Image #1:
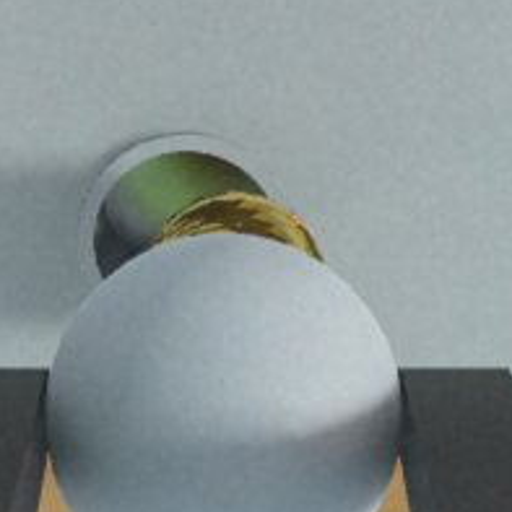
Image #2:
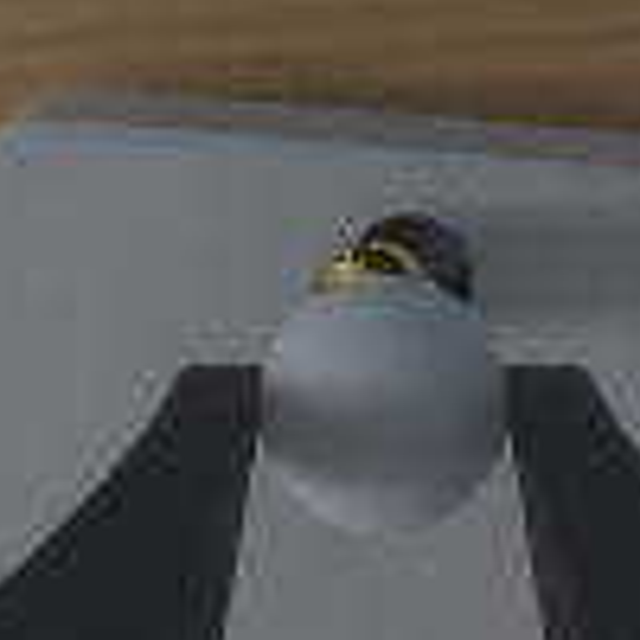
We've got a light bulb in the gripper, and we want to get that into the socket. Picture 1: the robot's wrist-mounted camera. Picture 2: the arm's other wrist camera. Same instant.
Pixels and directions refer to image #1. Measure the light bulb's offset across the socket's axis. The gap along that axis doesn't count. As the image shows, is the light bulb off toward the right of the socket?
Yes

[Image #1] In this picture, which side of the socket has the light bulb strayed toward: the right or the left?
It has strayed toward the right.

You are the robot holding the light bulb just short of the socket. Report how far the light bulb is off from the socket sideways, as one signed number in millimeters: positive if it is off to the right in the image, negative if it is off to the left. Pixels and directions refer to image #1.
+4.1 mm

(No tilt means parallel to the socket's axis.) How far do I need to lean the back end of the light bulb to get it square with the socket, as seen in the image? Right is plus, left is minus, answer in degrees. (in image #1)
2°
